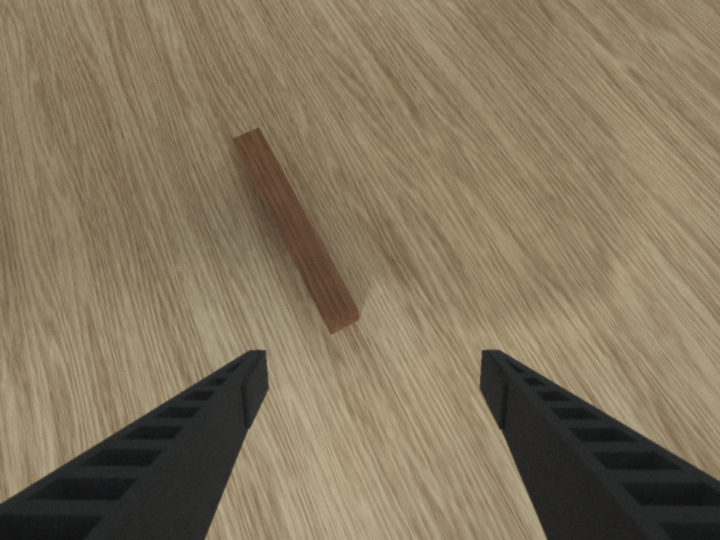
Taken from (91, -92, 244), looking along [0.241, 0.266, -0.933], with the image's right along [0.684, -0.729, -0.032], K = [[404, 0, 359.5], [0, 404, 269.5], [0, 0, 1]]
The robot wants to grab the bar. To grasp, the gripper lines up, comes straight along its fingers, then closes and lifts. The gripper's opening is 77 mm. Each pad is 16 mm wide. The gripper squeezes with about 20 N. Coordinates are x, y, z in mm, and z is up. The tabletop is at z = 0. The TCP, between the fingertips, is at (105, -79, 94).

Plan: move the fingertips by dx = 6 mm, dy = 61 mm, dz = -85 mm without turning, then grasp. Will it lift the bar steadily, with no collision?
Yes

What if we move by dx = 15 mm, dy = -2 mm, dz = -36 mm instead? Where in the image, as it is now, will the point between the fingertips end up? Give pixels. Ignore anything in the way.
(397, 358)

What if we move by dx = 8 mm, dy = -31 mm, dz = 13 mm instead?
(463, 411)
